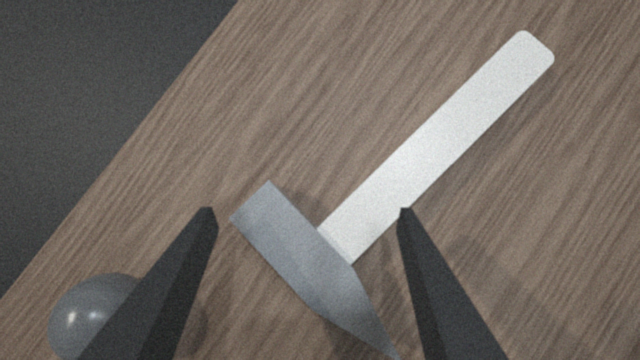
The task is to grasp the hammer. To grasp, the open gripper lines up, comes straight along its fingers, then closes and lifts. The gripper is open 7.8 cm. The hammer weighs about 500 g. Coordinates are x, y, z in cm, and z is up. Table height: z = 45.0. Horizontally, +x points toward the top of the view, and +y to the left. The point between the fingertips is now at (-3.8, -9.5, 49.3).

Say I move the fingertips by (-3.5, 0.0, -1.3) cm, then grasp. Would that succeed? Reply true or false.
false
